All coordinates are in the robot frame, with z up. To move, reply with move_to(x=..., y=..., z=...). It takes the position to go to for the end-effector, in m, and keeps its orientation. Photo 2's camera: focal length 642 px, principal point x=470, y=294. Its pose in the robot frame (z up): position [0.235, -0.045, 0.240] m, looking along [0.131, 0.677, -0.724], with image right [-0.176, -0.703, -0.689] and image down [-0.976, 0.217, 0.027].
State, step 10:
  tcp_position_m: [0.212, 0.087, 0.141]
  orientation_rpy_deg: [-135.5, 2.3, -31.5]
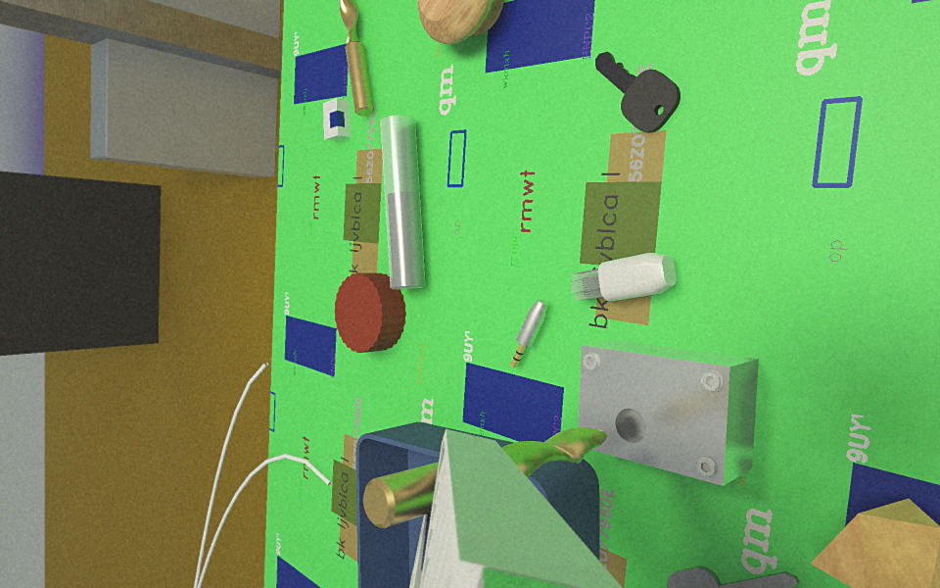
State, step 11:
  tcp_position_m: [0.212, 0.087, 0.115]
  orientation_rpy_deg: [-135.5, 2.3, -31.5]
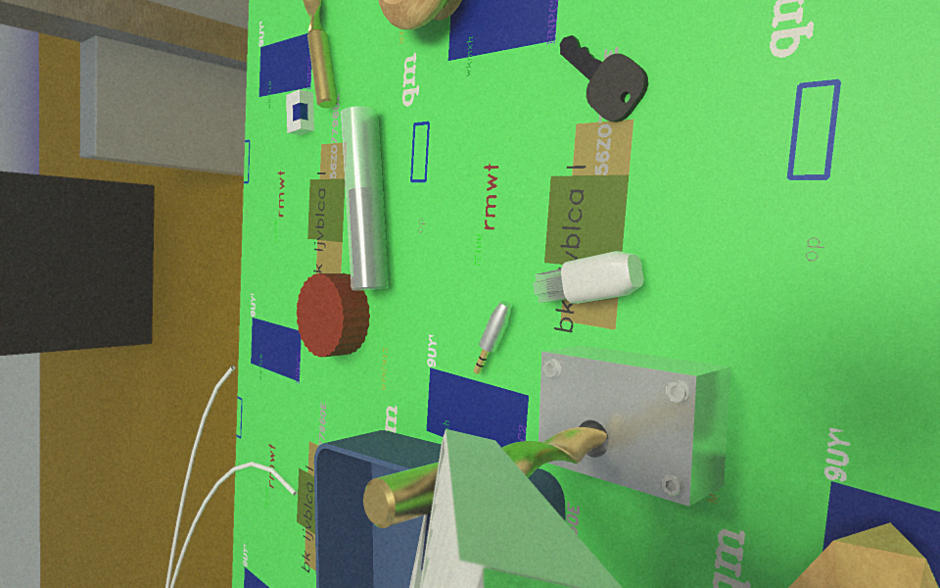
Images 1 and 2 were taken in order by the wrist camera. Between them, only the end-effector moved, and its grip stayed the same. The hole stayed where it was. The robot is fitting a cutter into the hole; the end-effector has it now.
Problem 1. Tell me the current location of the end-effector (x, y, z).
[0.212, 0.087, 0.115]
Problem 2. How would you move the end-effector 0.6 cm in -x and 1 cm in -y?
move_to(x=0.206, y=0.077, z=0.115)
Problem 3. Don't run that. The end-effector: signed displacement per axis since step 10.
[0.000, 0.000, -0.026]
